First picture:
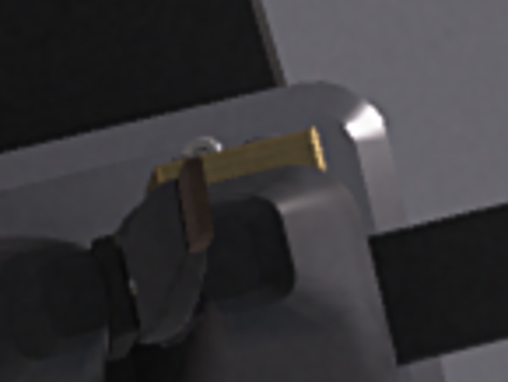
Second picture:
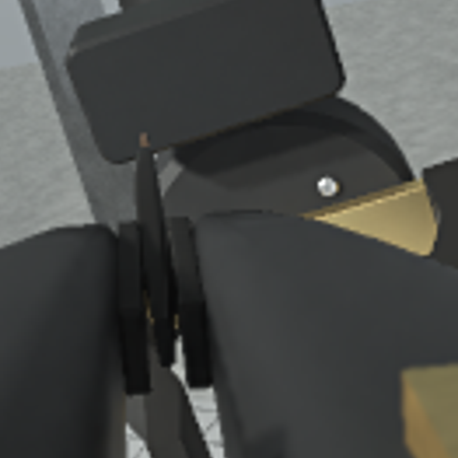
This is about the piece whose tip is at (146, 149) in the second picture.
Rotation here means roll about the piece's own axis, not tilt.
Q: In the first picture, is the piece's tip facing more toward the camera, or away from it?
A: toward
